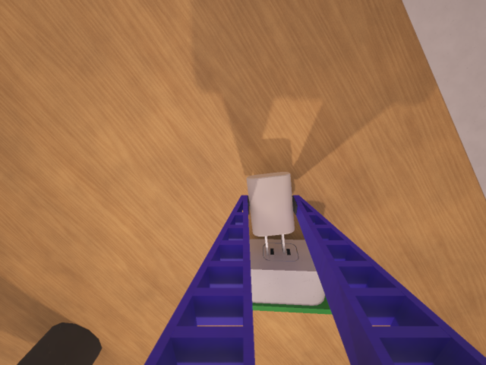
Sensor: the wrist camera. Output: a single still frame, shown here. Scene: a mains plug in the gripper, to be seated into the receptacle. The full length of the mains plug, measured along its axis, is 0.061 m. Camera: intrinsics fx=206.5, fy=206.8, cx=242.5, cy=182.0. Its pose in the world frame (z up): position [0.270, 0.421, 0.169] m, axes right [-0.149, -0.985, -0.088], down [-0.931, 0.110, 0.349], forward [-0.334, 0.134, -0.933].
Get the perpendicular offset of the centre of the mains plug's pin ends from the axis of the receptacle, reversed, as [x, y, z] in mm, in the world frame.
[-0.4, -3.8, -2.5]

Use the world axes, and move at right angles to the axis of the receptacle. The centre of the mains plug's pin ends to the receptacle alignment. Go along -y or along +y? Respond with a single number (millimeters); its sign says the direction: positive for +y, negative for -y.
-3.8

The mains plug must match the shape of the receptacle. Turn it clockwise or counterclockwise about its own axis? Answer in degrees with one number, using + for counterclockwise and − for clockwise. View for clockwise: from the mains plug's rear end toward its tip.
-4.9

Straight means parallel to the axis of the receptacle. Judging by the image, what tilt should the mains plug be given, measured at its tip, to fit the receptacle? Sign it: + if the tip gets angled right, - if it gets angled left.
-6.1°

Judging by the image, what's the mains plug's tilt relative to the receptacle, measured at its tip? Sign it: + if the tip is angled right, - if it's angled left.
6.1°

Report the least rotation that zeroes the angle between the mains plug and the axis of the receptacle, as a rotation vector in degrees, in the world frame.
[-1, -9, -5]

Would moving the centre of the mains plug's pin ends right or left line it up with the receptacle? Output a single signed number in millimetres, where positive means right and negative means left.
3.6

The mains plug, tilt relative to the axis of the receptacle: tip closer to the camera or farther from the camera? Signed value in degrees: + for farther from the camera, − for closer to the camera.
-8.8

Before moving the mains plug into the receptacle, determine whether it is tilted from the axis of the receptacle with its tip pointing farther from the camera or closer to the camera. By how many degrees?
8.8° closer

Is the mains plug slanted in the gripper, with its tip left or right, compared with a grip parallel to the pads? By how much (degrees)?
6.8° right
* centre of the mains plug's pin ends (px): (275, 252)
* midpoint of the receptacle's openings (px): (280, 251)
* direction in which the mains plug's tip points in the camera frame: [0.12, 0.98, 0.18]
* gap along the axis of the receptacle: 1.1 mm
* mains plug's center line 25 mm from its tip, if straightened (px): (276, 224)
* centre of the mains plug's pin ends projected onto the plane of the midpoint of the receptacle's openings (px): (275, 253)
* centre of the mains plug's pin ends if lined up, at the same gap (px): (280, 250)
